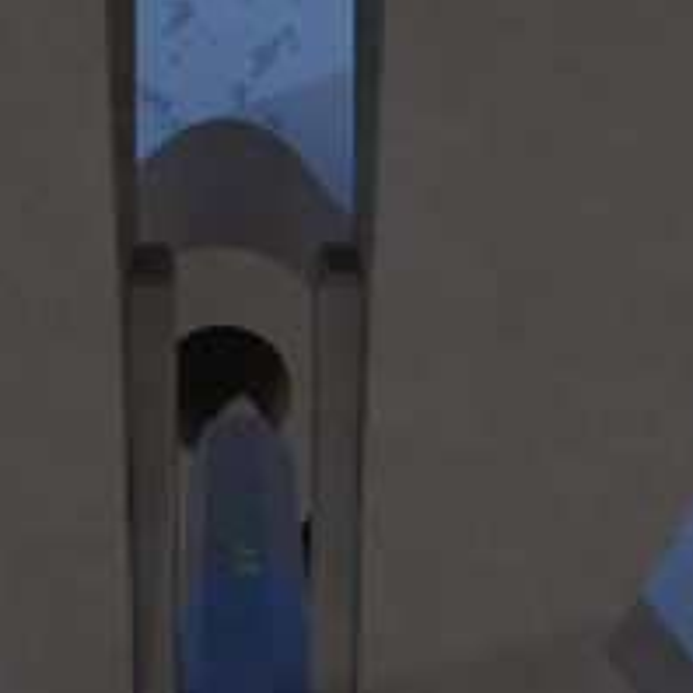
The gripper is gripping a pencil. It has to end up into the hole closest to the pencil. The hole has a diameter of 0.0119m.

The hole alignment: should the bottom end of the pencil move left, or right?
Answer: Left
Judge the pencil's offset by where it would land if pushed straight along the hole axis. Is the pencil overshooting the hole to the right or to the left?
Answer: right
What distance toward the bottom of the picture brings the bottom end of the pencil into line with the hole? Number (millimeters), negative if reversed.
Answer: 5.4
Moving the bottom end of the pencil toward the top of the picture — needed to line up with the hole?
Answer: No
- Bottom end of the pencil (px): (240, 398)
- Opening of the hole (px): (222, 393)
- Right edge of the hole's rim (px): (292, 393)
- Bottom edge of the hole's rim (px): (223, 460)
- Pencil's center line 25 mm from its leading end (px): (241, 500)
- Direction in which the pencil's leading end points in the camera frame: [-0.01, -0.44, 0.90]
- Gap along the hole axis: 21.2 mm
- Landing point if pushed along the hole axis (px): (240, 331)
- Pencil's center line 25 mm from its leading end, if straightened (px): (239, 496)
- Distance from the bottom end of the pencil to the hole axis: 5.6 mm
